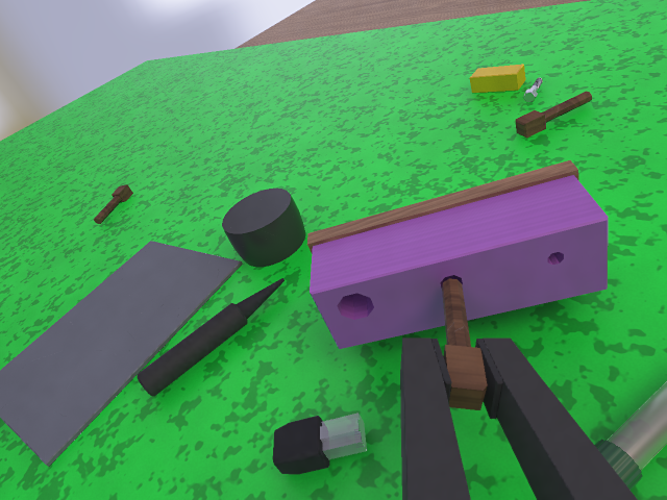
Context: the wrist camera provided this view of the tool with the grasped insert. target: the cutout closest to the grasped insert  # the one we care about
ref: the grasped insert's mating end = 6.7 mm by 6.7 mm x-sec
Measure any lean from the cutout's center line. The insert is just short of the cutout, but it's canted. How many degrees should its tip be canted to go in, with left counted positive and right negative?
+5.5°
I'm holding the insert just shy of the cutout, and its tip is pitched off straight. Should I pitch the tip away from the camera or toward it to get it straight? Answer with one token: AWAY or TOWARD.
TOWARD
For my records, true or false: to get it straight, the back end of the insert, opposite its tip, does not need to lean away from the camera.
False
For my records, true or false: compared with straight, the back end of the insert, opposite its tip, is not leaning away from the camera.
True
